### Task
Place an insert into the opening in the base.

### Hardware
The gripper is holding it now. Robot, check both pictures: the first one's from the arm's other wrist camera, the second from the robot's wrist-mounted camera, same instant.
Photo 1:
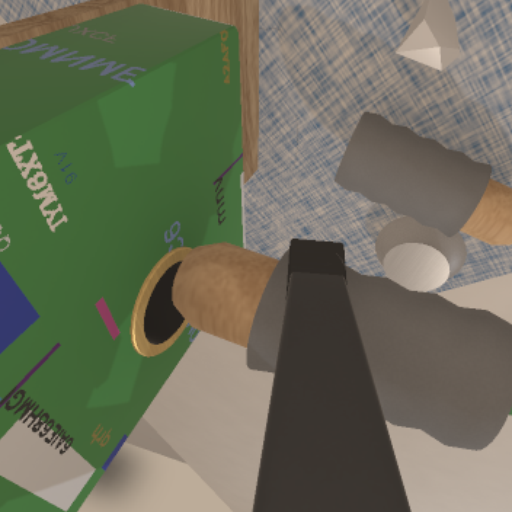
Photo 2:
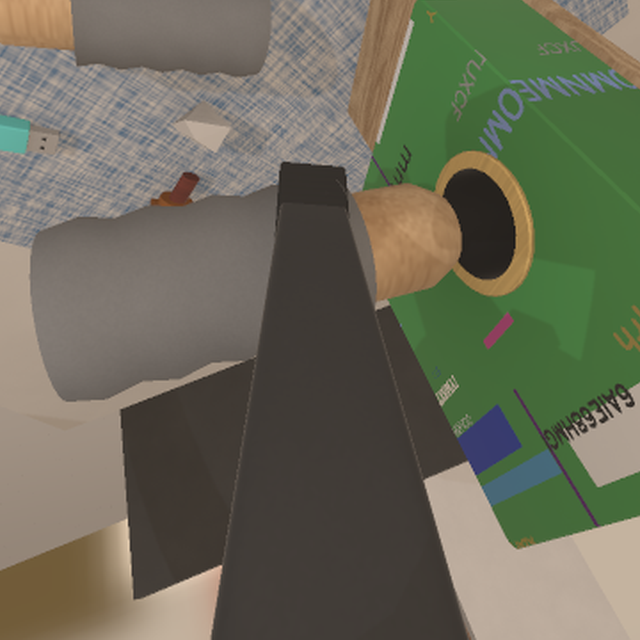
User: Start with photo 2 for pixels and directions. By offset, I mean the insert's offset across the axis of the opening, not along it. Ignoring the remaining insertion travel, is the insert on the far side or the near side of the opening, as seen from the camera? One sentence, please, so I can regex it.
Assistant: It is on the far side.
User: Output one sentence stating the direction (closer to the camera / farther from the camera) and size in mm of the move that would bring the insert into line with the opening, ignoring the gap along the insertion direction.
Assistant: Move it 10.4 mm closer to the camera.
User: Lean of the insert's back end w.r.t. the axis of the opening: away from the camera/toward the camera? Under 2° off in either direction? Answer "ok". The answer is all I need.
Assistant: ok
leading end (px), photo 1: x=192, y=278
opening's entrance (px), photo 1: x=172, y=302
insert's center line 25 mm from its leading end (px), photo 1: x=261, y=303
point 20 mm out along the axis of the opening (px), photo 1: x=226, y=321
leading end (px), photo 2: x=436, y=230
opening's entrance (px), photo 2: x=474, y=224
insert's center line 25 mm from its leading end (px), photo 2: x=356, y=248
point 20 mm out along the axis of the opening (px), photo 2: x=407, y=238
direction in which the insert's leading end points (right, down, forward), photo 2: [0.94, -0.18, 0.29]
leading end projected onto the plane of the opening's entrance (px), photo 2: x=451, y=227
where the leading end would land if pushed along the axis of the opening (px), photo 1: x=178, y=273
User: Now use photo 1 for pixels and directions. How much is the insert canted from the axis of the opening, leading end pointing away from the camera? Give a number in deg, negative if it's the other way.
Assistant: 0
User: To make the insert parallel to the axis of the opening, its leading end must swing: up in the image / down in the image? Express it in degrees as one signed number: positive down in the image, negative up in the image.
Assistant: 0
